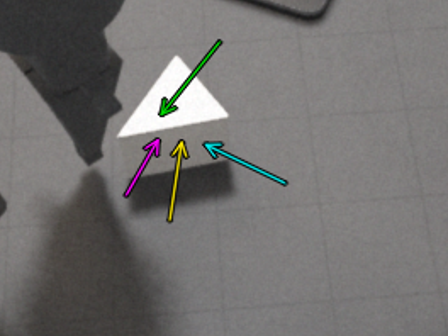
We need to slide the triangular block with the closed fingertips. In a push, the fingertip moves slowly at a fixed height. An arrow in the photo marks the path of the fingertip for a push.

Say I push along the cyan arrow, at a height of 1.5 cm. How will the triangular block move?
It slides, and turns counterclockwise by about 25° (seen from above).
